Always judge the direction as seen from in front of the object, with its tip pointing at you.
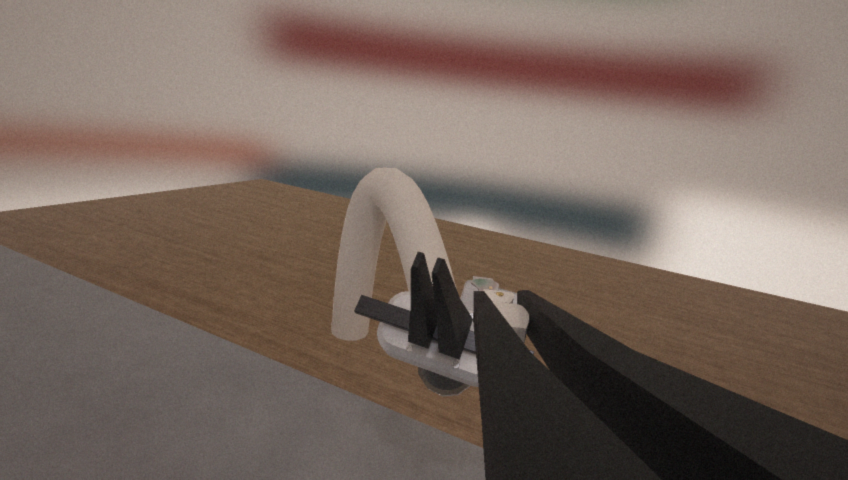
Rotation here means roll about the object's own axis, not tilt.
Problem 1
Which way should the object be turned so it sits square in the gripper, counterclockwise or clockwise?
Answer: Clockwise
